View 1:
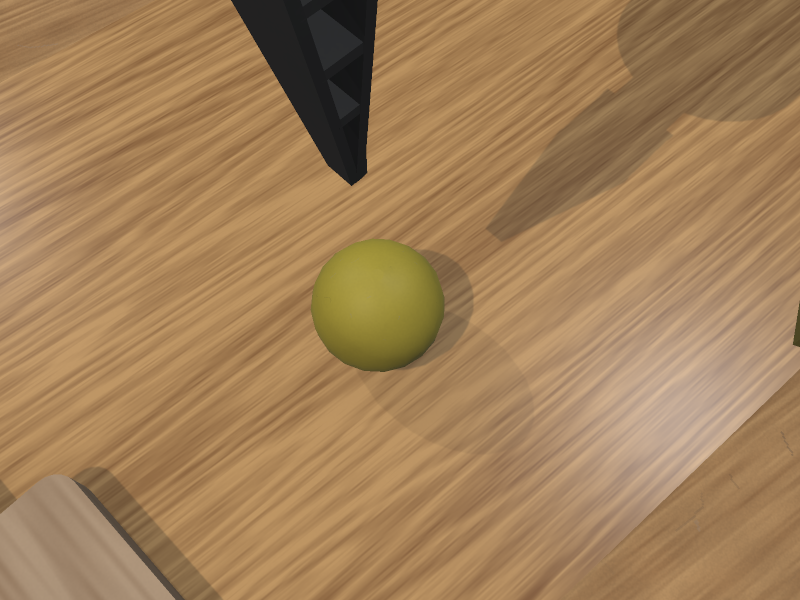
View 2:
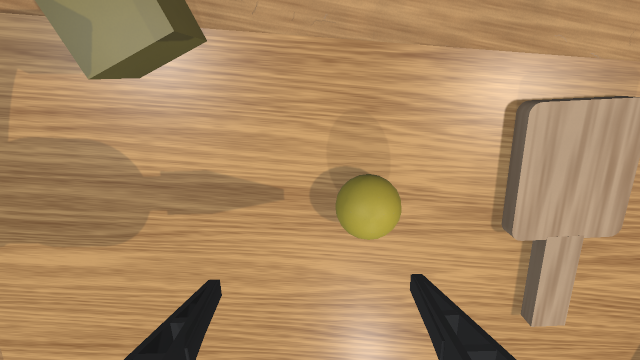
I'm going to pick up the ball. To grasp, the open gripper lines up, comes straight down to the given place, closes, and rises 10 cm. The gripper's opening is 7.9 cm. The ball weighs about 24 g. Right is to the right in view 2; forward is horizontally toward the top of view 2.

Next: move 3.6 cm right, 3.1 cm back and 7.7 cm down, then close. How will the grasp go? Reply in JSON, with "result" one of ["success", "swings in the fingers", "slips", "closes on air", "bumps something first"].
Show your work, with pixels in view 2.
Open fingertips: (310, 256) and (428, 252)
Their height above the table: 2.6 cm
Way in: clear.
Between the pads: nothing. They close 0.8 cm to the side of it.
Answer: {"result": "closes on air"}
